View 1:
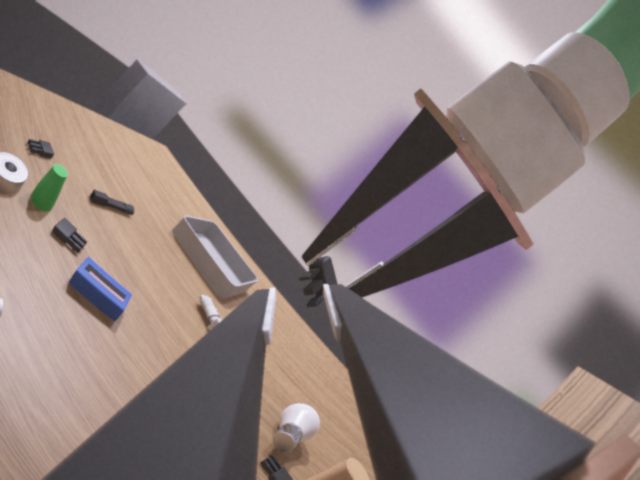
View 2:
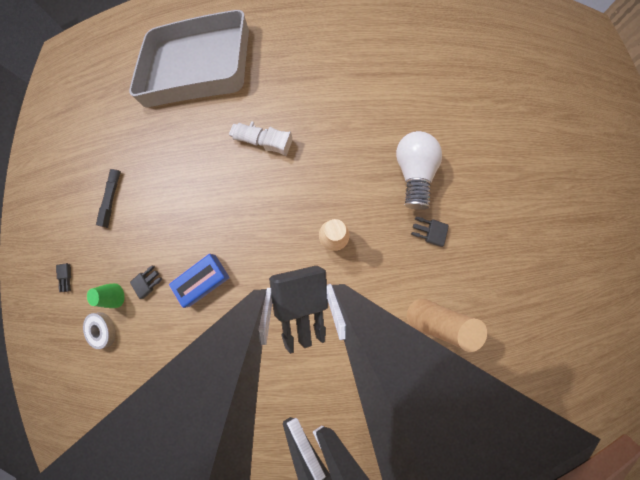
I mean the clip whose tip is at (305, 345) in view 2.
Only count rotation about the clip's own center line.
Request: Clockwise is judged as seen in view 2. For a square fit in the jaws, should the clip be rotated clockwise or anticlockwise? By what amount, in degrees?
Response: clockwise, 24°
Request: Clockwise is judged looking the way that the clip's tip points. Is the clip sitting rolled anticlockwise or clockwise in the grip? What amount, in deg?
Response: anticlockwise, 24°
